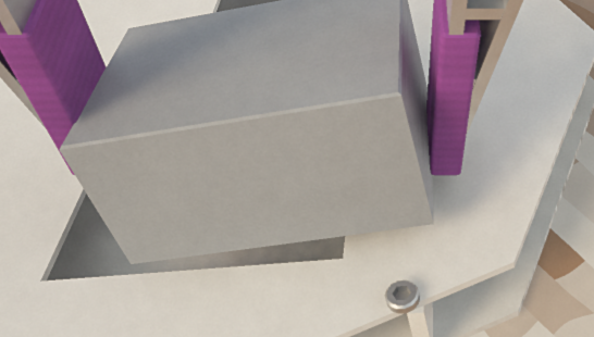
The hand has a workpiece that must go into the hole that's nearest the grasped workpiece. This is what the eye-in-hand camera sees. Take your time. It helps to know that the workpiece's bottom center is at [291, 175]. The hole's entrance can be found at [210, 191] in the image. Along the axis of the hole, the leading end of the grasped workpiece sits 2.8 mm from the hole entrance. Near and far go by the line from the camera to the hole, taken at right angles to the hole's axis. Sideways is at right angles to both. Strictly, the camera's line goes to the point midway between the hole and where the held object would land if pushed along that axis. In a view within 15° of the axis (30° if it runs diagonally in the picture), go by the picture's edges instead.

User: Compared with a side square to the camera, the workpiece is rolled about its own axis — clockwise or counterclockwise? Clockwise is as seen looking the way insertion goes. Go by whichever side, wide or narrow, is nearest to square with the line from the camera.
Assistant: Clockwise
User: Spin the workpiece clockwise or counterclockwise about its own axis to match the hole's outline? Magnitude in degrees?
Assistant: 1 deg clockwise
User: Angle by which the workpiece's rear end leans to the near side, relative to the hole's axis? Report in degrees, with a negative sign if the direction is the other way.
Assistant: -4
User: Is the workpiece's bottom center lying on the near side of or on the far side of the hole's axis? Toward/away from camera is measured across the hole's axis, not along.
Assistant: Near side
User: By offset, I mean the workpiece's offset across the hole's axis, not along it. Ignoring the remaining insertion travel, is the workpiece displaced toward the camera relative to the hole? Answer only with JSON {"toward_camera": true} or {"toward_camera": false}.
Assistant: {"toward_camera": true}
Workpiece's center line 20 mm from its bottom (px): [262, 100]
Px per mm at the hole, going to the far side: 3.1
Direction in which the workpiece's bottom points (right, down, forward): [0.21, 0.78, 0.59]
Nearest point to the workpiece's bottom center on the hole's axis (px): [206, 182]
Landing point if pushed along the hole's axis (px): [294, 184]
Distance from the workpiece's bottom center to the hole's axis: 19 mm
